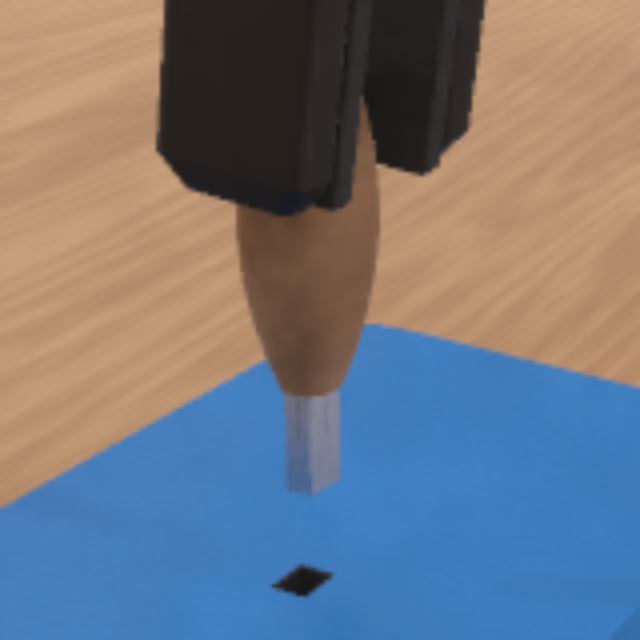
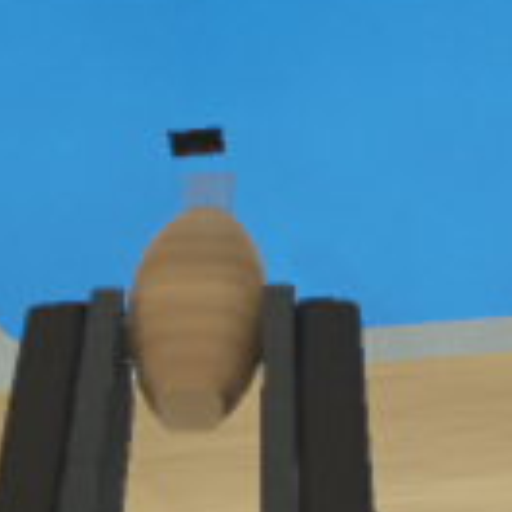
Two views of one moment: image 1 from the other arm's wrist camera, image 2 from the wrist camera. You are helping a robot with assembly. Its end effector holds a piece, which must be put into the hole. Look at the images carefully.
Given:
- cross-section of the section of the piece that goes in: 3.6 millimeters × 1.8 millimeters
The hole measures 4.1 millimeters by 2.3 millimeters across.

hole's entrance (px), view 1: (303, 580)
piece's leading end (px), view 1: (313, 485)
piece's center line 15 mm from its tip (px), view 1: (309, 255)
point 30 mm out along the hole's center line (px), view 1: (341, 120)
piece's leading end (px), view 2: (209, 182)
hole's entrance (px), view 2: (196, 142)
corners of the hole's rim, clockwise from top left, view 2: (168, 132), (220, 128), (223, 152), (172, 157)
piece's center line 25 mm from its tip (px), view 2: (192, 378)
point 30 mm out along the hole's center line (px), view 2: (181, 404)
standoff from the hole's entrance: 6 mm
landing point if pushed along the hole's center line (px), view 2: (211, 137)
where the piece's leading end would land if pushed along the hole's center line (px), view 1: (306, 572)

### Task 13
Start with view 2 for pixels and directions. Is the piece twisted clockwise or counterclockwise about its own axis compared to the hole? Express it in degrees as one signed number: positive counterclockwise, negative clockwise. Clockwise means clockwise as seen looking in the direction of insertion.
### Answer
-4

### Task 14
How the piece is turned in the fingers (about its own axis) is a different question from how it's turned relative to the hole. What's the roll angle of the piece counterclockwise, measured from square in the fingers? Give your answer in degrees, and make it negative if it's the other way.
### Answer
0

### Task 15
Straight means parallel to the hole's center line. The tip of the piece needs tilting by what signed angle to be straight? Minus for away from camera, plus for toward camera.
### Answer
+6°

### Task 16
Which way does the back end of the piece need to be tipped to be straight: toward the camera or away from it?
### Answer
The back end needs to be tipped away from the camera.

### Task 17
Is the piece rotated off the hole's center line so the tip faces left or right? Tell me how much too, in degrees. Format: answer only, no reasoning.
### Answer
right, 1°
